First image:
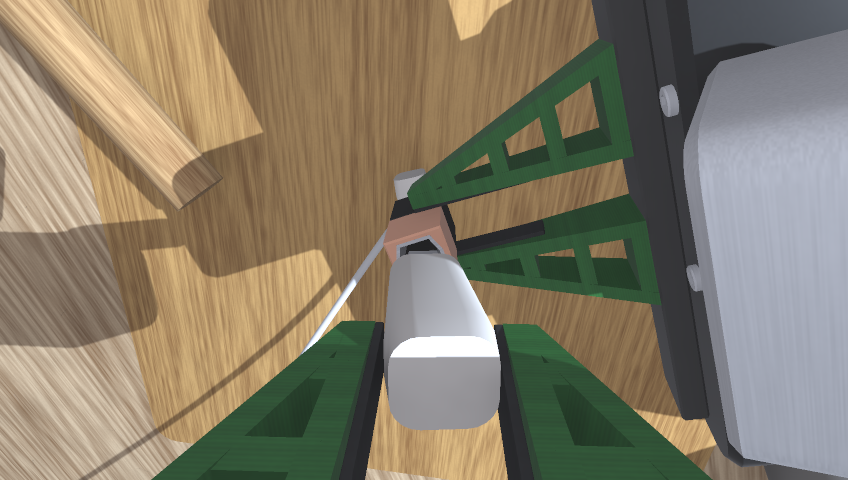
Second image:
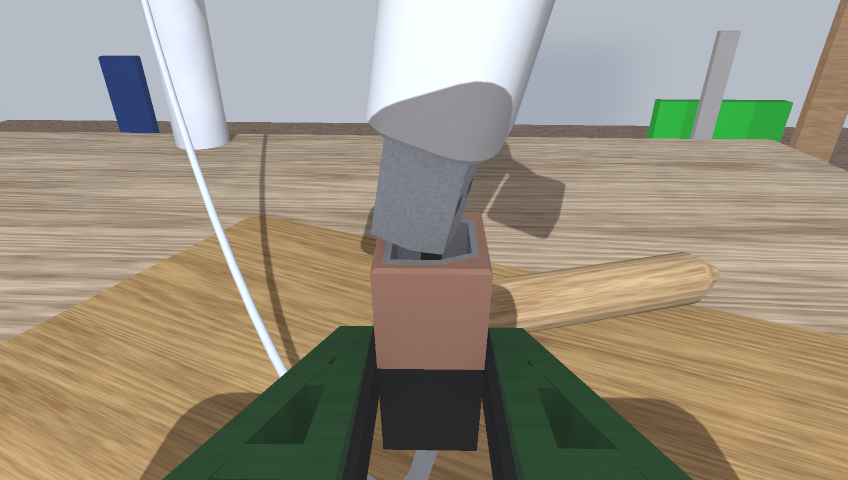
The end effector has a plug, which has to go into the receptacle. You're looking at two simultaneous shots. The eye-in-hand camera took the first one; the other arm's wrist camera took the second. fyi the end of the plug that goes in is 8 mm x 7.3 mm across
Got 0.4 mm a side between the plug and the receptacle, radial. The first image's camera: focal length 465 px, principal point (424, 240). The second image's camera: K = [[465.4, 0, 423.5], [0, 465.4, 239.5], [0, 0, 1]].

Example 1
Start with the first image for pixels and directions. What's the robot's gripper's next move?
Tilt the plug's tail end 4° left and 13° away from the camera, pivoting on its tip. Twist it 20° counterclockwise, as seen from its tail end. Move the plug 0.6 mm left and 1.2 mm towards the camera. Then slide it straight in.
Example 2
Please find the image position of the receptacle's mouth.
(420, 260)
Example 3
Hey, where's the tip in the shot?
(423, 268)
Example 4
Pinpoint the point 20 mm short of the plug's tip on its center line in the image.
(428, 298)
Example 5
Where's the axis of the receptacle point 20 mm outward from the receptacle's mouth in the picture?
(415, 313)
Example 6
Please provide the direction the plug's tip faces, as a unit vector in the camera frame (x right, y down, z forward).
[-0.05, -0.19, 0.98]
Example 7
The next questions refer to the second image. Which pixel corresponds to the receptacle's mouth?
(431, 237)
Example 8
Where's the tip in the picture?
(418, 228)
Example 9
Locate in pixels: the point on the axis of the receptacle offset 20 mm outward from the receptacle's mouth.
(433, 30)
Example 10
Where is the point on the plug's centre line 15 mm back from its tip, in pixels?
(449, 90)
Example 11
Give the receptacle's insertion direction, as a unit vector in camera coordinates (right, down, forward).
[0.00, 0.86, 0.52]
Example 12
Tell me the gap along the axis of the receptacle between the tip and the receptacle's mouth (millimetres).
1.1
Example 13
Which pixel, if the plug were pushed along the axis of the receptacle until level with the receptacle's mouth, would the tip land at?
(418, 237)
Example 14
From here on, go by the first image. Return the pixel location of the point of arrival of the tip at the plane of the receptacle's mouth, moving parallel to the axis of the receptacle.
(423, 265)
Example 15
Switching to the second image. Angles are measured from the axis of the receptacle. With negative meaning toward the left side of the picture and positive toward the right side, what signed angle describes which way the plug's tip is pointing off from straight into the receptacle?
-10°
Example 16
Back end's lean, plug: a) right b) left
a
